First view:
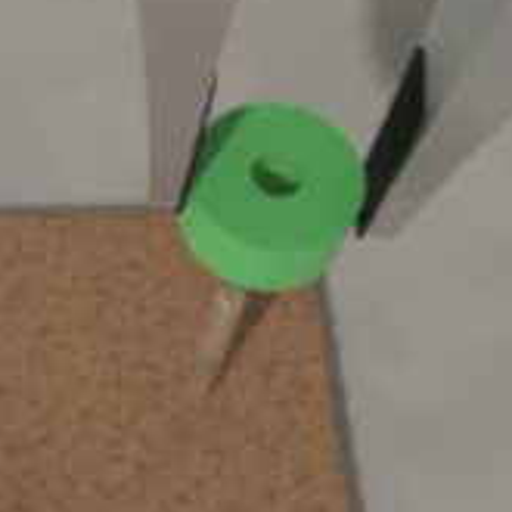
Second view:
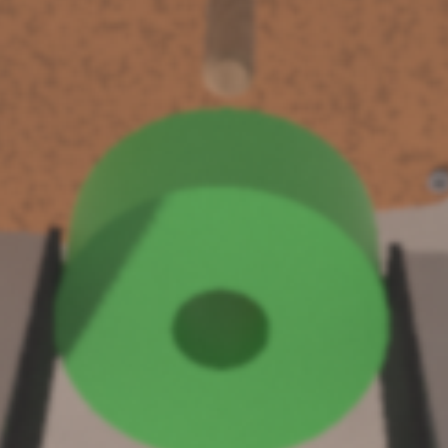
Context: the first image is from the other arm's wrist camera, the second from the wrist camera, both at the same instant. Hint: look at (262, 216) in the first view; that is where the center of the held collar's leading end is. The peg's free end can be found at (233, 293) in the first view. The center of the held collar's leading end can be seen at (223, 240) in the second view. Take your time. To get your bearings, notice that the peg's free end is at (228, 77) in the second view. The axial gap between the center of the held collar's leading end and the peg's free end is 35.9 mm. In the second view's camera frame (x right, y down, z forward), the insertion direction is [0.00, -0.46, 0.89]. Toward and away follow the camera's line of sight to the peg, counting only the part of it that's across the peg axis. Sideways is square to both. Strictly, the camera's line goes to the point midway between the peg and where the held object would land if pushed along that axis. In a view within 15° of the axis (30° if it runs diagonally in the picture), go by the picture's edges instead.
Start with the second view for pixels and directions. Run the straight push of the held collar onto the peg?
Yes. It's lined up and straight, so slide it straight on.
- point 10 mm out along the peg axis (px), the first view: (240, 272)
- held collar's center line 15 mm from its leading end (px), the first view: (276, 177)
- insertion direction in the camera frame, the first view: [0.01, 0.48, 0.87]
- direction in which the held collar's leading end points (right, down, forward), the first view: [0.01, 0.49, 0.87]
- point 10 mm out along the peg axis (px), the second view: (227, 115)
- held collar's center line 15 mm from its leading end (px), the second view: (221, 324)
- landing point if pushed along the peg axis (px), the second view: (228, 83)
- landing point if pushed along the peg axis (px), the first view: (232, 297)
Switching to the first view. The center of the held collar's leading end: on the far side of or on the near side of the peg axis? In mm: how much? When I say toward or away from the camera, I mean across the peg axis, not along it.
near side, 0.9 mm
